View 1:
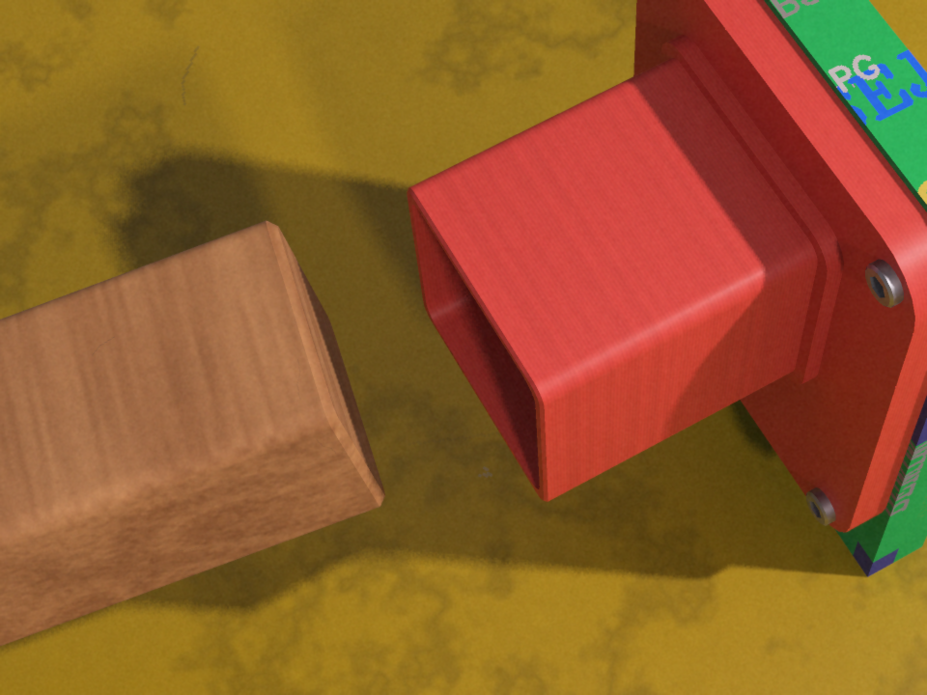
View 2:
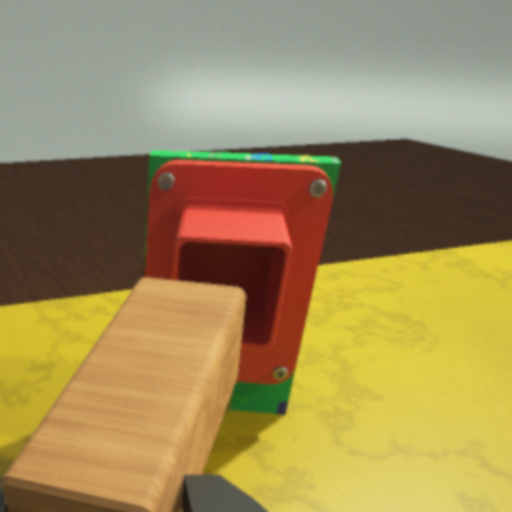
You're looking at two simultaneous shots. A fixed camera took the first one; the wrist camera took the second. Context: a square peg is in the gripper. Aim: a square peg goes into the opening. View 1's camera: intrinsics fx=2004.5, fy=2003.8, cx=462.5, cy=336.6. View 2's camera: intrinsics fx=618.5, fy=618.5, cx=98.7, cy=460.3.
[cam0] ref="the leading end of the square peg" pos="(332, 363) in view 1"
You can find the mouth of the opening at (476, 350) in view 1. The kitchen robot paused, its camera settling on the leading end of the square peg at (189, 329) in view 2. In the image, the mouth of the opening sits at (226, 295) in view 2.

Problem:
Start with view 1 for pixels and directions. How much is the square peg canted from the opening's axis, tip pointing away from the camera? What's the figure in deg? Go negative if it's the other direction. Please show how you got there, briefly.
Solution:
If it were straight, the square peg would be seen about 84° from end-on
It's seen about 95° from end-on
Its rear end leans 95 - 84 = 11° away from the camera, so its tip points towards the camera
Answer: -11
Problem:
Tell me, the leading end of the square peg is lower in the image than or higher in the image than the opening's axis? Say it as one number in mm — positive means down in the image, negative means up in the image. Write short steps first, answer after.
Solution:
Tip at (332, 363), opening at (476, 350)
Gap along the axis ≈ 15.7 mm
Pushed straight in, it lands at (442, 307)
Its miss has a component of 53.7 px up in the image
Scale that way ≈ 7.98 px/mm
Offset = 53.7 / 7.98 = 6.7 mm
Answer: -6.7
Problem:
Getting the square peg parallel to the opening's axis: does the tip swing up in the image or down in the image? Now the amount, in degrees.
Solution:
7° up
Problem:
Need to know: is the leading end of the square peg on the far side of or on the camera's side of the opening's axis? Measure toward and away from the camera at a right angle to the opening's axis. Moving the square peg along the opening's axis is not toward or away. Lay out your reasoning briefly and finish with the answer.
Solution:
View 1: tip at (332, 363), opening at (476, 350)
View 2: tip at (189, 329), opening at (226, 295)
Let g be the gap along the axis, d the offset away from view 1's camera, and s the offset downward in view 1
s ≈ -6.7 mm
In view 1 it looks 16.9 mm out along the axis: 0.98 g + 0.18 d = 16.9
In view 2 it looks 8.9 mm out along the axis: 0.35 g + 0.79 d + 0.5 s = 8.9
Solving: g = 15.7 mm, d = 8.6 mm
Answer: far side
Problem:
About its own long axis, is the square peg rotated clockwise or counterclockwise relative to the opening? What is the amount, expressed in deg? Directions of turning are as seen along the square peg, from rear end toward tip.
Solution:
3° counterclockwise
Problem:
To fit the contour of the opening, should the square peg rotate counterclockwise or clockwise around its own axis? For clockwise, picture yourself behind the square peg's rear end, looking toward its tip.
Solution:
clockwise
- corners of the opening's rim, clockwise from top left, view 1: (410, 196), (534, 395), (540, 496), (427, 312)
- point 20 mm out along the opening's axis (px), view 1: (332, 424)
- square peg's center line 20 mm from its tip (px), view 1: (184, 418)
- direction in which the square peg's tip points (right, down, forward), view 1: [0.94, -0.35, -0.03]
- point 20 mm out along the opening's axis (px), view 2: (226, 322)
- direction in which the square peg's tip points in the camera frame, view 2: [0.35, -0.64, 0.68]
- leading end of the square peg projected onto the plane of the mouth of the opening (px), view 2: (191, 308)
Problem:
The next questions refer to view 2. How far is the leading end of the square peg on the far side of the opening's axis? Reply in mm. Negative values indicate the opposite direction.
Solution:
4.3
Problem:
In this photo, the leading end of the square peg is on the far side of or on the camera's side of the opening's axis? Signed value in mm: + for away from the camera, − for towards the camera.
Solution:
4.3
